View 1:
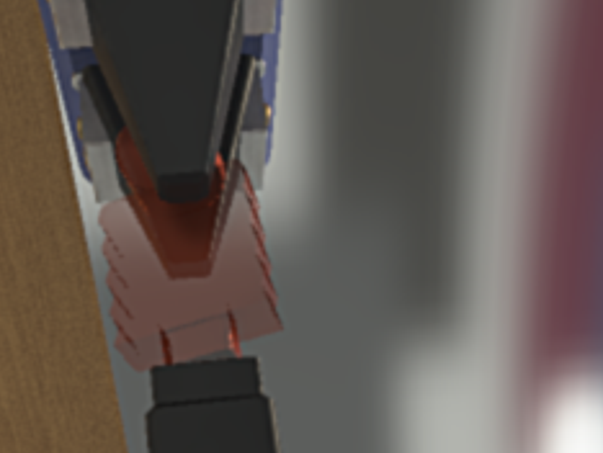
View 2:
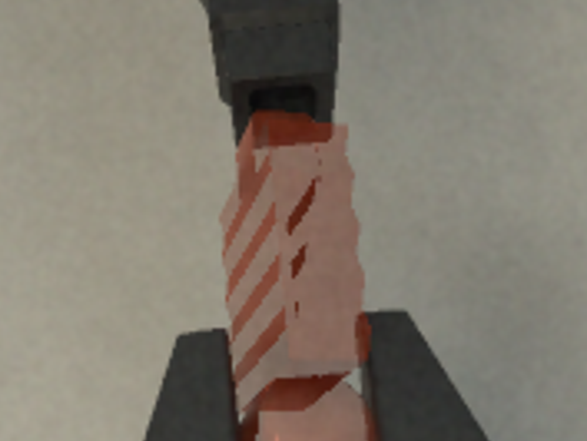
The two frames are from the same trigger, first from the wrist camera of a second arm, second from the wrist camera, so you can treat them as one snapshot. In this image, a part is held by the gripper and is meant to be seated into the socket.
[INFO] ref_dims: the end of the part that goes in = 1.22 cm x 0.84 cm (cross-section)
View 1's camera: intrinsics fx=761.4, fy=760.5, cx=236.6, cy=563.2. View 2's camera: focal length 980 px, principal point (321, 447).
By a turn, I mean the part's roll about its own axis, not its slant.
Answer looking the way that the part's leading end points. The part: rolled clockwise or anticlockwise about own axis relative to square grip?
clockwise
